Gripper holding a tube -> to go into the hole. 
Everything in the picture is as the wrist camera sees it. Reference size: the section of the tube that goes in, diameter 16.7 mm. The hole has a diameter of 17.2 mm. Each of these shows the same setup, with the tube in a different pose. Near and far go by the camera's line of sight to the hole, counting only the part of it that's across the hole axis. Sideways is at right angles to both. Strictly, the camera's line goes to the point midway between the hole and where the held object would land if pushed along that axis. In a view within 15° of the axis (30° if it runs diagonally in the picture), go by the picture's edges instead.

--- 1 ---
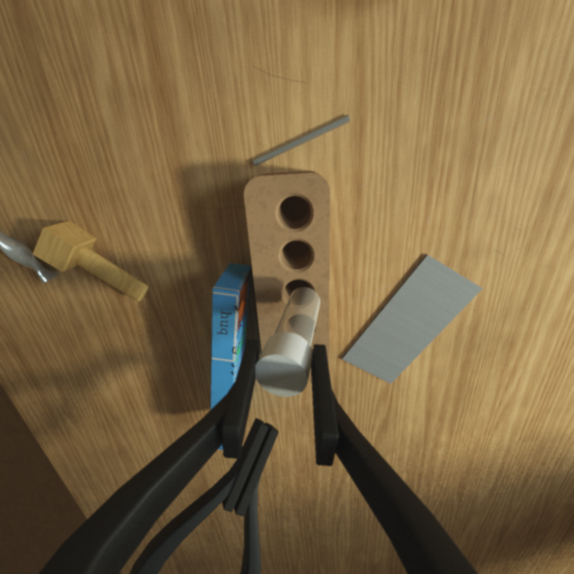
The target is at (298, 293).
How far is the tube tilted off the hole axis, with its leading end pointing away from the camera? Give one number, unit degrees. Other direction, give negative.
-1.9
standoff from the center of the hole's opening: 12.4 mm

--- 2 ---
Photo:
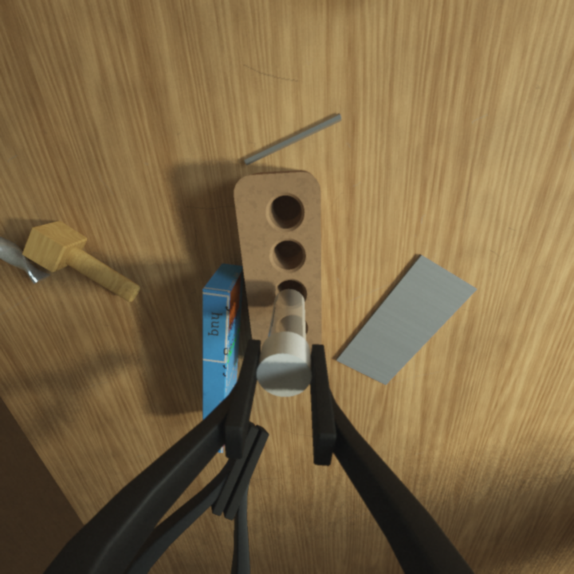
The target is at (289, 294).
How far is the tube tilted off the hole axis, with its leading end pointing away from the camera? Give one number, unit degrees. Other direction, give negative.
0.0
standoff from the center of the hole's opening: 9.8 mm

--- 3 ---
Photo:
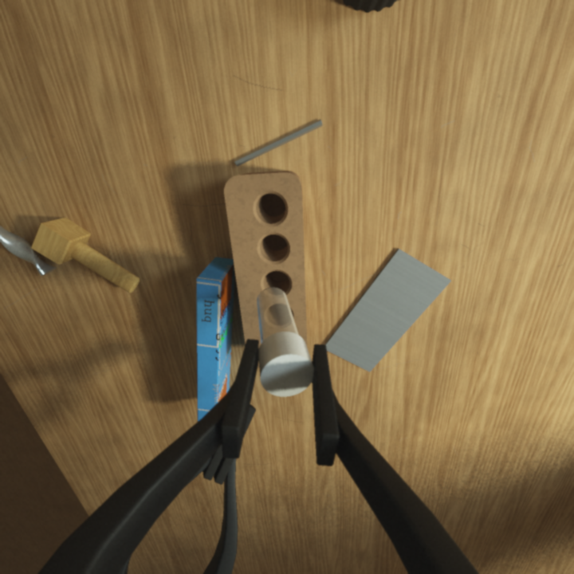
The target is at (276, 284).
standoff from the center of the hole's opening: 26.8 mm

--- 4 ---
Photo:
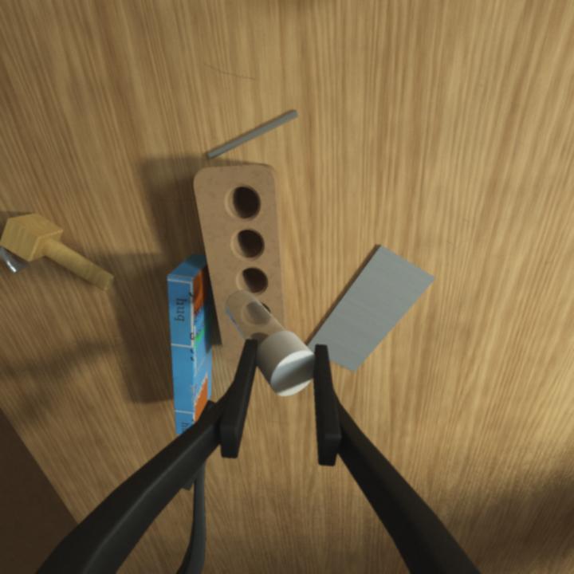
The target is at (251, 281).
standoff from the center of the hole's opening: 26.8 mm

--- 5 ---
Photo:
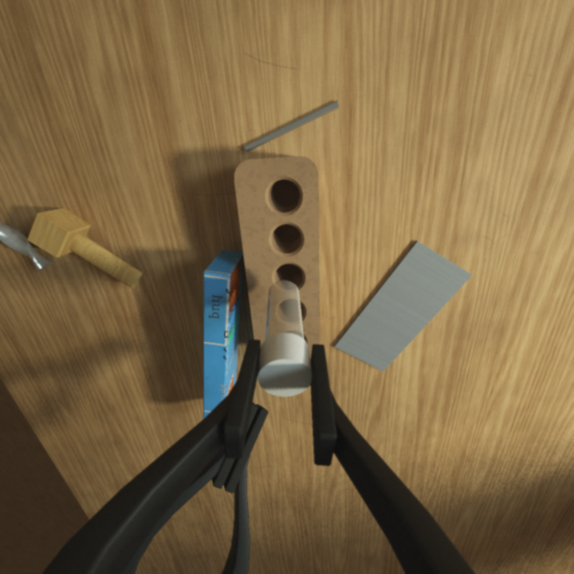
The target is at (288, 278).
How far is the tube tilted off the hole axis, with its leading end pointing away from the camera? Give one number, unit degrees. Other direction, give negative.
-6.9
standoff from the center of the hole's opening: 17.9 mm

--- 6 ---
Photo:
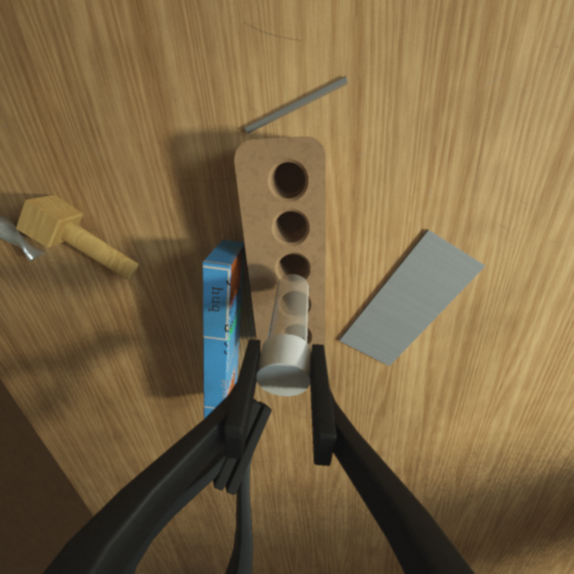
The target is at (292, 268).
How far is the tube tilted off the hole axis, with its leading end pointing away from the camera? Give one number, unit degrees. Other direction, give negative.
-11.1
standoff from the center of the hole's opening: 12.1 mm

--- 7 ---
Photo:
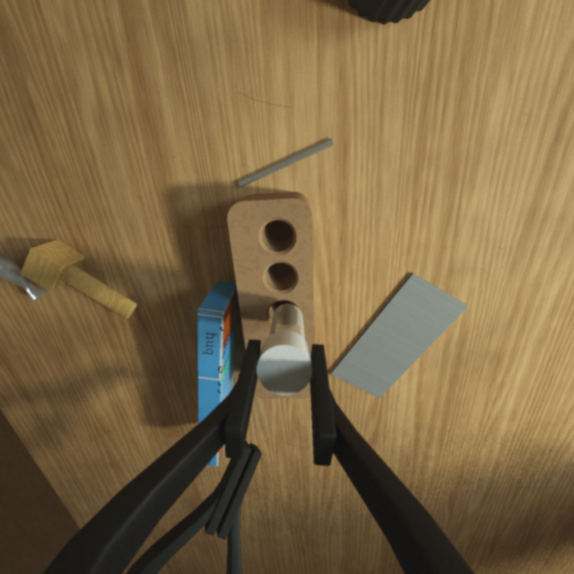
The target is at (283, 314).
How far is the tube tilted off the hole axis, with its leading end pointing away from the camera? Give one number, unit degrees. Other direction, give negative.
11.4
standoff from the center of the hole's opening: 8.6 mm

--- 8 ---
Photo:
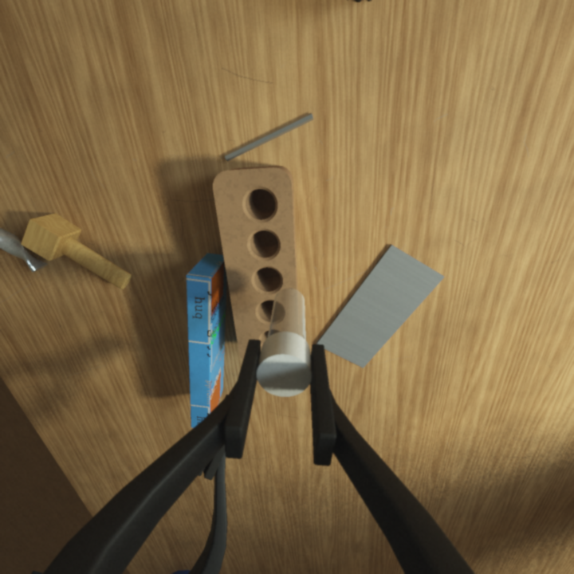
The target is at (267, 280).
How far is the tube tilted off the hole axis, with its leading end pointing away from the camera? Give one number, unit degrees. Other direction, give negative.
0.0
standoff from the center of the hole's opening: 25.7 mm
